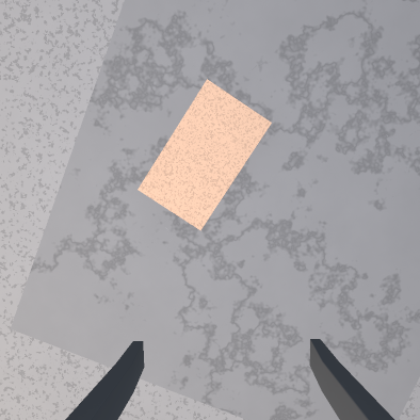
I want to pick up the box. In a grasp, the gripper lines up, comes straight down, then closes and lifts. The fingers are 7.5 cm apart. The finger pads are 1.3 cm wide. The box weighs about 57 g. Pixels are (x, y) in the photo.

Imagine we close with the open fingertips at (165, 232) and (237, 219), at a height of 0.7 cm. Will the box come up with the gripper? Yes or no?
No
